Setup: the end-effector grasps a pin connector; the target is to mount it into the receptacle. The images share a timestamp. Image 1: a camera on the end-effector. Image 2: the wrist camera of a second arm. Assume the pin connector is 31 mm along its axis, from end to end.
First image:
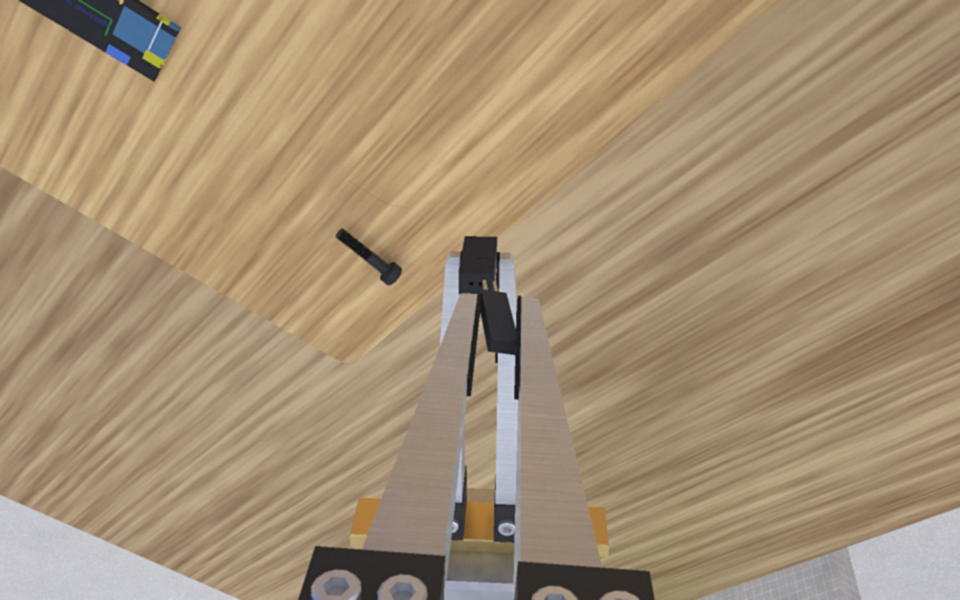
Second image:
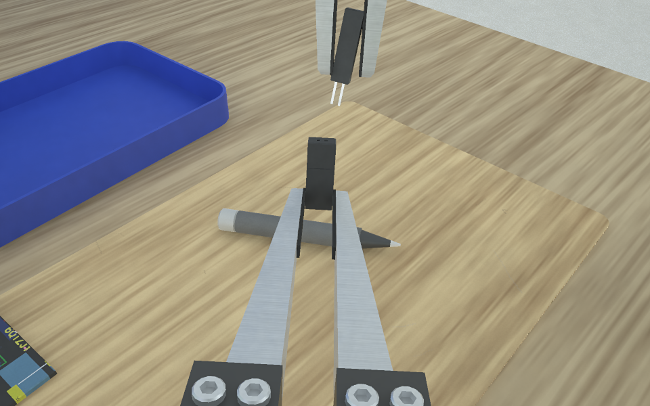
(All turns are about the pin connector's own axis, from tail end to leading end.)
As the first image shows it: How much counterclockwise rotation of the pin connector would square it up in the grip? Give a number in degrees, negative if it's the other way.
9
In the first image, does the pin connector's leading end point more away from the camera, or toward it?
Away
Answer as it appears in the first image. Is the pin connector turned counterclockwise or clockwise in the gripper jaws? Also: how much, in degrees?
9 degrees clockwise
